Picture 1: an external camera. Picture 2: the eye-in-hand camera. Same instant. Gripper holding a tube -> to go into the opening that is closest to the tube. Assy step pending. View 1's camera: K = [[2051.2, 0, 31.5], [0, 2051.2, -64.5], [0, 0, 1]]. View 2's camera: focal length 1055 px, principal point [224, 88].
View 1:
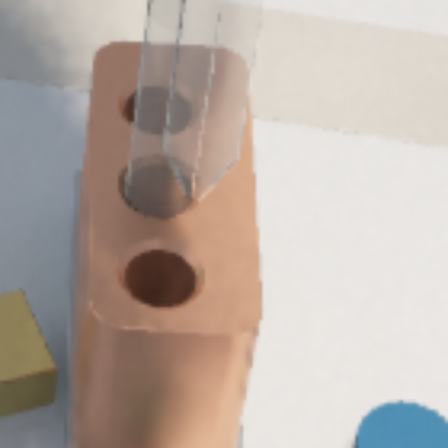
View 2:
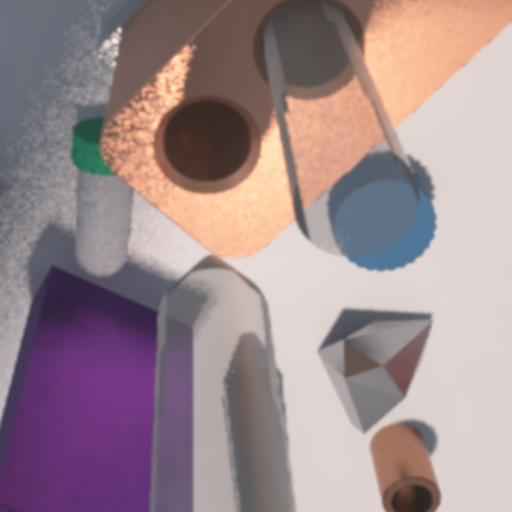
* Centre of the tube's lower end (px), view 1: [194, 193]

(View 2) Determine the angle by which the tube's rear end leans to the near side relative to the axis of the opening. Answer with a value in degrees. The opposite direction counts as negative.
1

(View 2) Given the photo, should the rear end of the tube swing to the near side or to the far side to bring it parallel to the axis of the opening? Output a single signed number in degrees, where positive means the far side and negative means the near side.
1

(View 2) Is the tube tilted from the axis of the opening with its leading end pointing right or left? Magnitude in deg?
0°
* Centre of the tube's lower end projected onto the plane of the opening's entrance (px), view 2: [208, 174]
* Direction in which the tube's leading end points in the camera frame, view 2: [-0.04, -0.36, 0.93]
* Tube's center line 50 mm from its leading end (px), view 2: [220, 456]
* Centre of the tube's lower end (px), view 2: [211, 265]
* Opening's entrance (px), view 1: [161, 273]

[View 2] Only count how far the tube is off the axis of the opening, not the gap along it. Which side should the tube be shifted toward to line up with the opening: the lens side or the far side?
the lens side

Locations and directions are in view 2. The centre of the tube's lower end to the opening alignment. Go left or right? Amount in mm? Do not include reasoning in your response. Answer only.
Left, 0.1 mm
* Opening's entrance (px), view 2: [207, 145]
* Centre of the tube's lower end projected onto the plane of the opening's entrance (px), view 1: [180, 288]
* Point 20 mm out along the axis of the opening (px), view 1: [168, 222]
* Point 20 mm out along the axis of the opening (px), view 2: [208, 189]

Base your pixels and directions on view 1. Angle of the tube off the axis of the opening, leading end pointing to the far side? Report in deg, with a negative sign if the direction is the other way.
-1
